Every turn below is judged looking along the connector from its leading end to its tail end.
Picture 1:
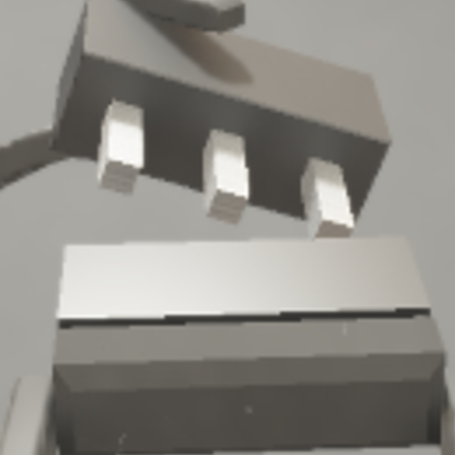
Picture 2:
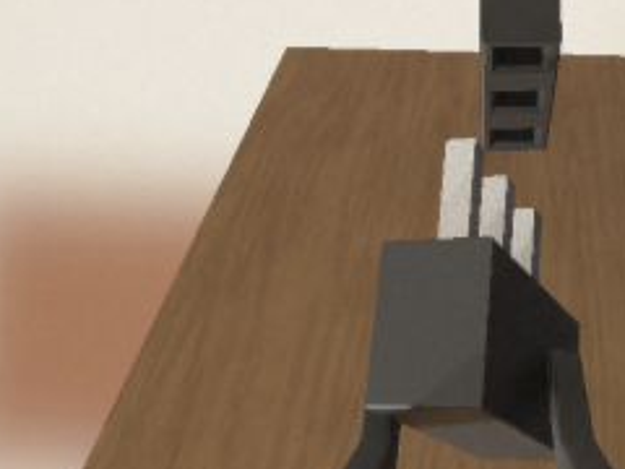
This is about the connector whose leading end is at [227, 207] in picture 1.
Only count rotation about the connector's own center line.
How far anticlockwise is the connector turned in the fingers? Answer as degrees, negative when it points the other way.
-19.4
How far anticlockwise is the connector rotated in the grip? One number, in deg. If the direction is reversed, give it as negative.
-19.4
